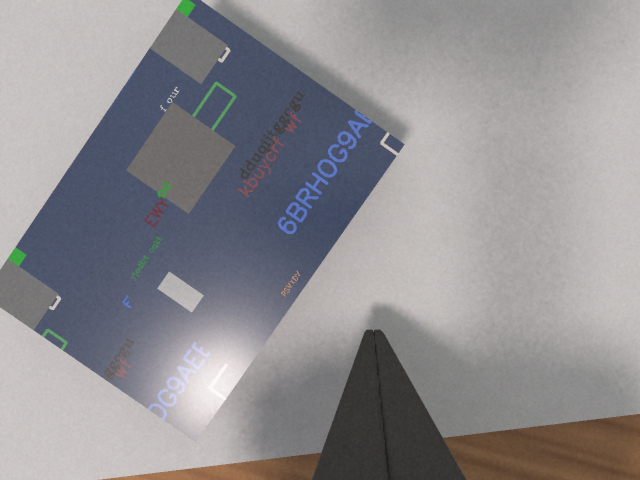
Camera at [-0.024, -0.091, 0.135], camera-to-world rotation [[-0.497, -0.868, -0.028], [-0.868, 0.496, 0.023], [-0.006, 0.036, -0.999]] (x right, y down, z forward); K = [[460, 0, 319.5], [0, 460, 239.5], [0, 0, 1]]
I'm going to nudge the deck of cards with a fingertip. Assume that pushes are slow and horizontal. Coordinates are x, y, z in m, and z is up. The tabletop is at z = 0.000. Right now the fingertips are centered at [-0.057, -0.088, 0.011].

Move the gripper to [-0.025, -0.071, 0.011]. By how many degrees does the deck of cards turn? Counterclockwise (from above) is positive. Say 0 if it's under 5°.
0

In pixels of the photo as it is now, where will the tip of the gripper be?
[258, 263]

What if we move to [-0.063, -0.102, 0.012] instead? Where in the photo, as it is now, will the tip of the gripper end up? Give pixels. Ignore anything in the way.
[428, 329]
